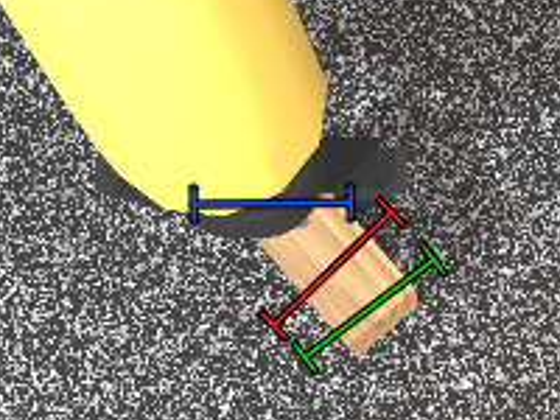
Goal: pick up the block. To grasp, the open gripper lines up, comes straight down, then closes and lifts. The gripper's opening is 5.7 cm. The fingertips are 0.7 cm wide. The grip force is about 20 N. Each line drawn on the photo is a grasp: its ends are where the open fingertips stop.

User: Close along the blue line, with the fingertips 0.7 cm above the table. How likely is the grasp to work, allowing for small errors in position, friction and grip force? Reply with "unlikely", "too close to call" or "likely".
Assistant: unlikely
